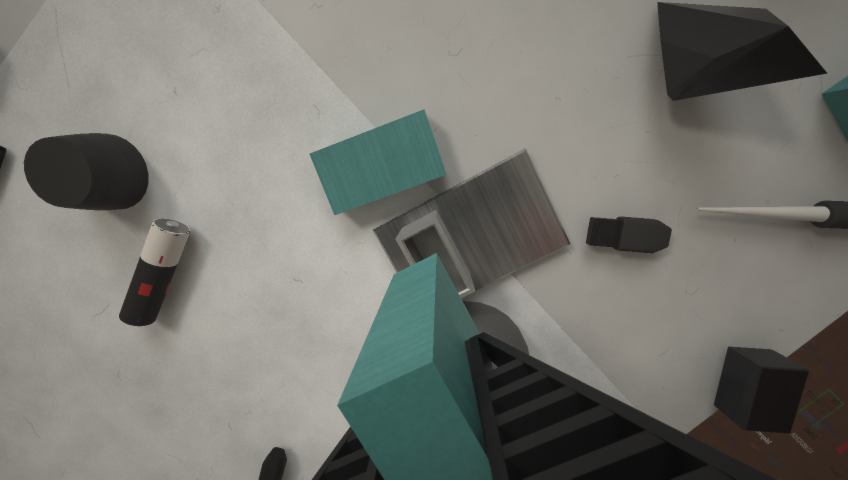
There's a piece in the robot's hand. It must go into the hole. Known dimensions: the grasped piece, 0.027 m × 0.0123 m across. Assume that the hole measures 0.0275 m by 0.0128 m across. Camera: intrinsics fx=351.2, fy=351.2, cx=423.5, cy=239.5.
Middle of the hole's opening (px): (435, 265)
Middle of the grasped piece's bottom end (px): (439, 308)
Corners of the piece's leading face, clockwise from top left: (393, 274), (436, 252), (484, 342), (442, 361)
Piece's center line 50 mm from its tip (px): (439, 475)
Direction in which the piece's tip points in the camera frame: [0.04, -0.20, 0.98]
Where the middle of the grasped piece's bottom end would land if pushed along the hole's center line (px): (439, 264)

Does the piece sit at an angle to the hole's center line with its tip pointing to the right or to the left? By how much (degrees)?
0°

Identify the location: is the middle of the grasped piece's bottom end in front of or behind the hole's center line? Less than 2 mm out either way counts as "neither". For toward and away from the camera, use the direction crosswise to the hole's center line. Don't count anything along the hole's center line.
neither

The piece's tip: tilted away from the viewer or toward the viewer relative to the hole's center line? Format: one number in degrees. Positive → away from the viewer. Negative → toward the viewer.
0
